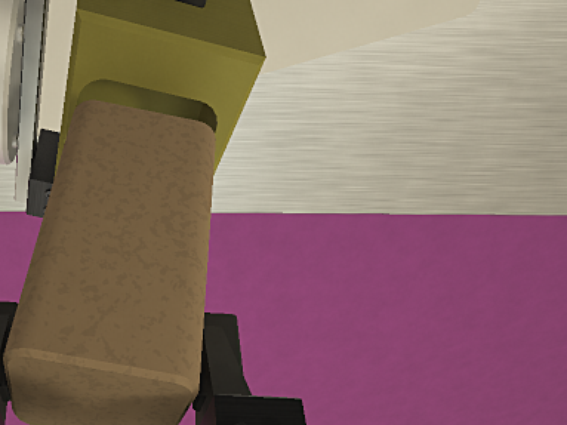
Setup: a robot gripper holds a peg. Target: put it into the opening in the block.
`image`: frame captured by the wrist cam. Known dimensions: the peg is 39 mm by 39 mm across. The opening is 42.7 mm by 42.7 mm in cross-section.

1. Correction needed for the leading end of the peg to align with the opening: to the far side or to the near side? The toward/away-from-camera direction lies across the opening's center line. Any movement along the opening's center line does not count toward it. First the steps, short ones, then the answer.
Tip at [137, 167], opening at [137, 154]
Gap along the axis ≈ 15.0 mm
Pushed straight in, it lands at [137, 137]
Its miss has a component of 17.5 px to the near side
Scale that way ≈ 2.85 px/mm
Offset = 17.5 / 2.85 = 6.1 mm
=> far side

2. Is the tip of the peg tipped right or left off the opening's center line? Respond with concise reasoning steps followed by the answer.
Tip at [137, 167]
50 mm back along its center line: [113, 306]
If it were straight, that would be at [138, 299]
The difference has a component of 25.3 px left
At about 4.13 px/mm, that's 25.3 / 4.13 = 6.1 mm
Its rear end leans asin(6.1 / 50) = 7° that way, so its tip points right
=> right

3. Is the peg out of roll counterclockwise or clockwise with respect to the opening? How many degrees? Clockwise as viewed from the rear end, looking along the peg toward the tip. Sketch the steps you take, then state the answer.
Across its tip, its midline runs from [75, 155] to [198, 179]
Matched to the opening, that would run from [76, 150] to [196, 184]
So it's rolled about 5° counterclockwise
=> 5° counterclockwise

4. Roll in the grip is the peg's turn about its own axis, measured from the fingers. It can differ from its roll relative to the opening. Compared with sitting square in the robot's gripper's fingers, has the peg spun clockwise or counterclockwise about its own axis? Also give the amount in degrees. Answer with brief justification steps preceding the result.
Across its tip, its midline runs from [75, 155] to [198, 179]
Square in the fingers, that would run from [75, 159] to [199, 176]
So it's rolled about 4° clockwise
=> 4° clockwise

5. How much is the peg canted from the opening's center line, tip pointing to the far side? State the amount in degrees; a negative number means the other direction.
-4

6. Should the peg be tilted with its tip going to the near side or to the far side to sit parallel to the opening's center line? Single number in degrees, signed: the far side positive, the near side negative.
4

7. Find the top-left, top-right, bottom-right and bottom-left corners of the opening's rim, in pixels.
[81, 73], [225, 107], [180, 217], [62, 195]

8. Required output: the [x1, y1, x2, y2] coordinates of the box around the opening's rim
[62, 73, 225, 217]

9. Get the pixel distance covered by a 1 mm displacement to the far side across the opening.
2.8

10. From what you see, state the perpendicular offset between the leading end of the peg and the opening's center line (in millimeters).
6.1
